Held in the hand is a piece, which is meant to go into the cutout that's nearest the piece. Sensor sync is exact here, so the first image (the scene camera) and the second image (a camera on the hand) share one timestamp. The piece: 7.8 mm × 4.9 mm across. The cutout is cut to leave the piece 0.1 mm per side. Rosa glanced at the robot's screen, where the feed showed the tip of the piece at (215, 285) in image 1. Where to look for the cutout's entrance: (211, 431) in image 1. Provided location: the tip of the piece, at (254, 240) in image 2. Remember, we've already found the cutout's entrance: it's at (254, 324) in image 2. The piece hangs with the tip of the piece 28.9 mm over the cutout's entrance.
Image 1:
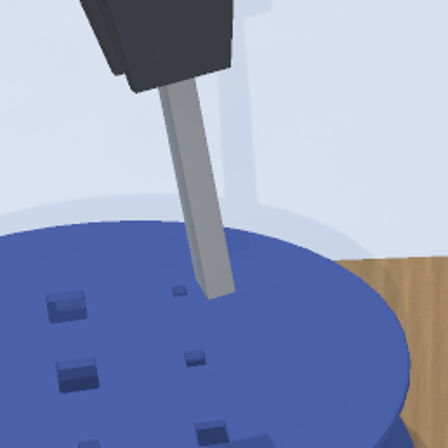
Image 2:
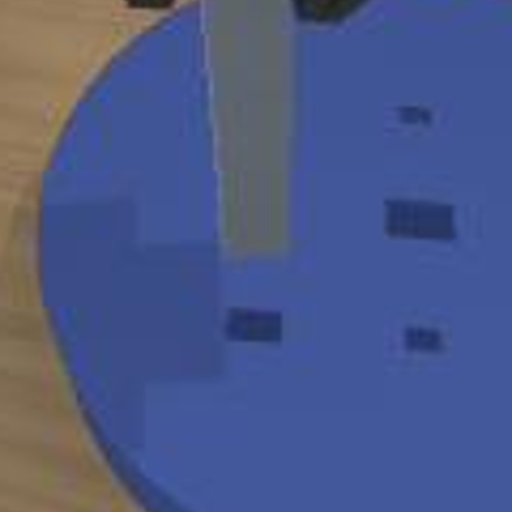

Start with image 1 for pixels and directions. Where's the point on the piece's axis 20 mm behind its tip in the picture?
(195, 183)
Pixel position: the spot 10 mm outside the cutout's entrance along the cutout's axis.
(206, 382)
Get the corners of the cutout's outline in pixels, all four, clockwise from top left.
(194, 421), (223, 417), (229, 441), (199, 445)
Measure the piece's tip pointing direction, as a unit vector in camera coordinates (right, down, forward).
[0.14, 0.86, 0.49]
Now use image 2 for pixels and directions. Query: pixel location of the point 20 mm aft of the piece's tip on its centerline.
(251, 129)
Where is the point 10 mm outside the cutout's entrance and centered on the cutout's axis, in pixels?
(255, 292)
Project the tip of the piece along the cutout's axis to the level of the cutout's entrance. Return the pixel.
(251, 344)
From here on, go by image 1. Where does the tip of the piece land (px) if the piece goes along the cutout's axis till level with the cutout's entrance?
(230, 429)
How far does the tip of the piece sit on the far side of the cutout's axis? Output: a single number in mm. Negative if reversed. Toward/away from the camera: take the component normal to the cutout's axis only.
0.0
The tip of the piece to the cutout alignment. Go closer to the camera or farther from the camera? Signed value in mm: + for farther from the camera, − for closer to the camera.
0.0
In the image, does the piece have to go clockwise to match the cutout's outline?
Yes.
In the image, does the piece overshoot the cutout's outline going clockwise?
No.
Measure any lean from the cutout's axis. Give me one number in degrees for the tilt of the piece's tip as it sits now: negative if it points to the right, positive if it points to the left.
-4°
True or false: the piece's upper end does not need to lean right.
false
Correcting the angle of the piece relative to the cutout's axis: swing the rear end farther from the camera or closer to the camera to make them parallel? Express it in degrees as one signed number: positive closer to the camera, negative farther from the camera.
-2
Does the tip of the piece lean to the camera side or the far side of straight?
It leans to the far side, by 2°.
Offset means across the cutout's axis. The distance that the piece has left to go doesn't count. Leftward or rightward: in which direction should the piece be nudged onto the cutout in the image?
Leftward
